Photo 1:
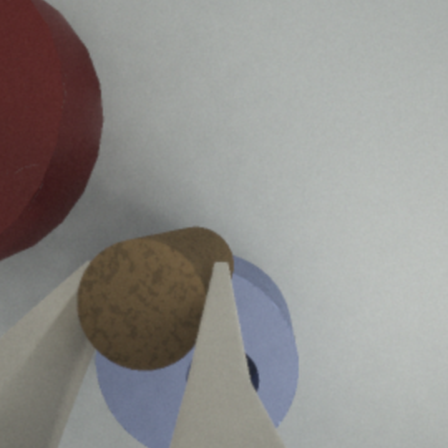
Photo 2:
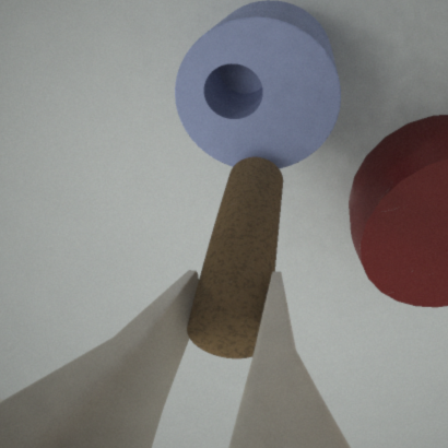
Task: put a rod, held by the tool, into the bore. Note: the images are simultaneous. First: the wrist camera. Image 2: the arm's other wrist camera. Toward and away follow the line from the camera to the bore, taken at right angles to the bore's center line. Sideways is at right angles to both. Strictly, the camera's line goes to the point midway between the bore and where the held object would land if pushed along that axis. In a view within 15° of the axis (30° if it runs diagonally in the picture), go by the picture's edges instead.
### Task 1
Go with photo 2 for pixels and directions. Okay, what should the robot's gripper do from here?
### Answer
Shift the rod 20.3 mm to the left and 33.6 mm toward the viewer. Then slide it straight in.
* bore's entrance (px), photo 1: (222, 380)
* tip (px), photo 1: (195, 264)
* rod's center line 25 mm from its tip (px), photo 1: (184, 273)
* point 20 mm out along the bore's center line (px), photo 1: (217, 398)
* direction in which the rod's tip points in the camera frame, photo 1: [0.00, 0.00, 1.00]
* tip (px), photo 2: (256, 180)
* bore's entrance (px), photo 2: (233, 92)
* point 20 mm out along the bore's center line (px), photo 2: (223, 111)
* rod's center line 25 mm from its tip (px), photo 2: (249, 216)
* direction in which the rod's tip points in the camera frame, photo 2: [0.00, -0.66, 0.76]
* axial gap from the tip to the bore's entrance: 6.1 mm
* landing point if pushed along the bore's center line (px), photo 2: (257, 173)
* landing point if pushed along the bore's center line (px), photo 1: (198, 263)
